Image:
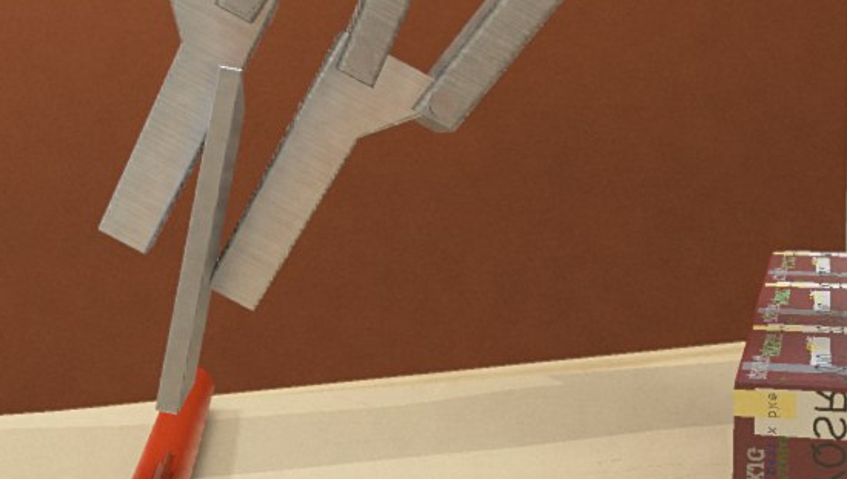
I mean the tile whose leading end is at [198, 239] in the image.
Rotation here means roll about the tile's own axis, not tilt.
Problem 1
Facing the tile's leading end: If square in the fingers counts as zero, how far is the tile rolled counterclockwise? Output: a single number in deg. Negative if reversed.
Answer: 17.3

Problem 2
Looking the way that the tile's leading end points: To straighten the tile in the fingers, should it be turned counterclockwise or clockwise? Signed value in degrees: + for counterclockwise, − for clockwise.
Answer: 17.3
